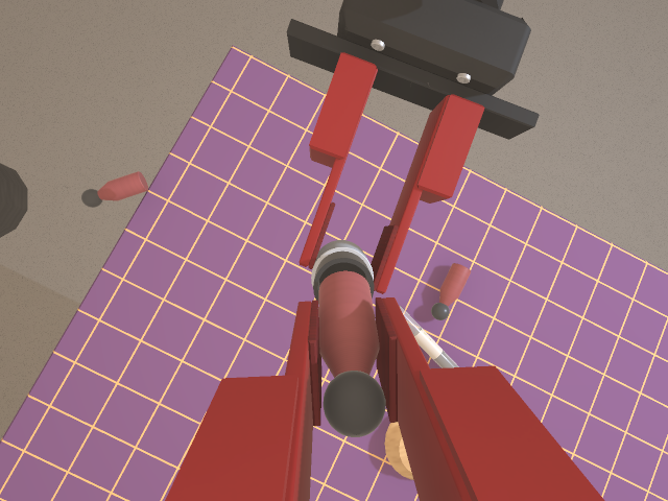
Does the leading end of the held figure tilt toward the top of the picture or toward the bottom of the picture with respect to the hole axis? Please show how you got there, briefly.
Leading end at (344, 290)
50 mm back along its center line: (356, 428)
If it were straight, that would be at (352, 348)
The difference has a component of 91.2 px toward the bottom of the picture
At about 4.21 px/mm, that's 91.2 / 4.21 = 21.7 mm
Its tail end leans asin(21.7 / 50) = 26° that way, so its leading end points toward the top of the picture
Answer: Up
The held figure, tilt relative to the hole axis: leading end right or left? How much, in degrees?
Left, 2°
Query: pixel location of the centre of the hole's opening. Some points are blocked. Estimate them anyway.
(343, 287)
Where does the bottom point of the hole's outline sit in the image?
(343, 312)
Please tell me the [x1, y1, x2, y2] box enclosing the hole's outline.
[318, 262, 369, 312]
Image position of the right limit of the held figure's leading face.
(368, 290)
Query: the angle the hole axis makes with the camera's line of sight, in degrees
14°
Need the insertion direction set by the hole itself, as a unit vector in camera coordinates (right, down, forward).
[0.00, -0.15, 0.99]
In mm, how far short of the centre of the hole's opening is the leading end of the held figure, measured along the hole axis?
Can't tell exactly from nearly end-on: probably 0 to 14 mm. A look from the side would settle it.
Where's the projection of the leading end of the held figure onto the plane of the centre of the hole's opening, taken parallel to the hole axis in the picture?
(344, 287)
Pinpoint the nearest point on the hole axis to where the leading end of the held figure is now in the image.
(344, 290)
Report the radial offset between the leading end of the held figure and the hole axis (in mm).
0.1 mm
